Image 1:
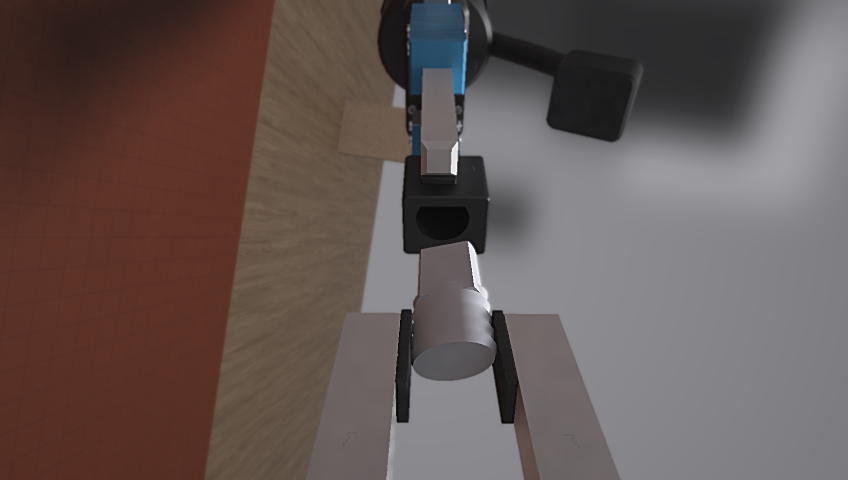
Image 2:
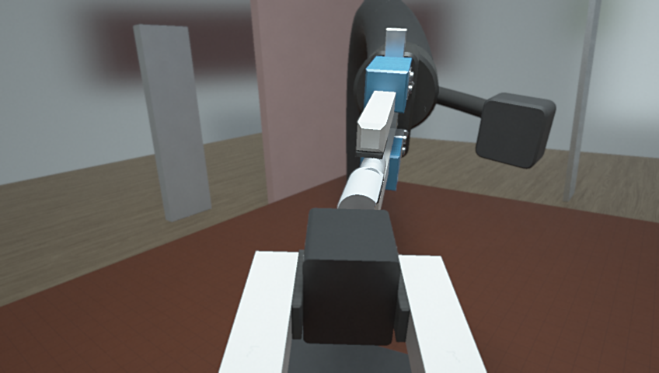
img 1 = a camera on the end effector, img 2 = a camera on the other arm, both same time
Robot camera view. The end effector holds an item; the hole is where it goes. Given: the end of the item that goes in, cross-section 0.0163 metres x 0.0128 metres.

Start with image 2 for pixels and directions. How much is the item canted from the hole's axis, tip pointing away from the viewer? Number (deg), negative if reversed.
-1.6
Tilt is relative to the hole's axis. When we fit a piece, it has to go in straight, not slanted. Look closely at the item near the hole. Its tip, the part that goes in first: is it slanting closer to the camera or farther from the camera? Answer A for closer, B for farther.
A
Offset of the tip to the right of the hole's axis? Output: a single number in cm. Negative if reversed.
0.2
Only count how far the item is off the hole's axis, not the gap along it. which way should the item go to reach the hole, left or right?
left
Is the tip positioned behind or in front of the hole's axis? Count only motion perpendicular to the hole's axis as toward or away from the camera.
In front
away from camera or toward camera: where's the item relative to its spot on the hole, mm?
toward camera, 1 mm
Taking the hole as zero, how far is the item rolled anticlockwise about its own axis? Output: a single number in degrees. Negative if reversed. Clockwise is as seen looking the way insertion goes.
12.3
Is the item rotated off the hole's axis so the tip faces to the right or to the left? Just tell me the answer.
Left
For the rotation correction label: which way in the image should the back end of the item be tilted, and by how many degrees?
Left, 11.3°
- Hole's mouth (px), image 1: (442, 219)
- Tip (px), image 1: (447, 258)
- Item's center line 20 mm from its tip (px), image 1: (449, 297)
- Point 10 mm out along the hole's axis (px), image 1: (443, 239)
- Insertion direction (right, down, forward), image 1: [0.01, -0.62, 0.78]
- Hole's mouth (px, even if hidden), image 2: (357, 249)
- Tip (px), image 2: (359, 213)
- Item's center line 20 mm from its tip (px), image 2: (366, 189)
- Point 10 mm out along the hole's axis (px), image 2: (356, 232)
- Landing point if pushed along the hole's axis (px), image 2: (362, 247)
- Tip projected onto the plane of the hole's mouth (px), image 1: (445, 215)
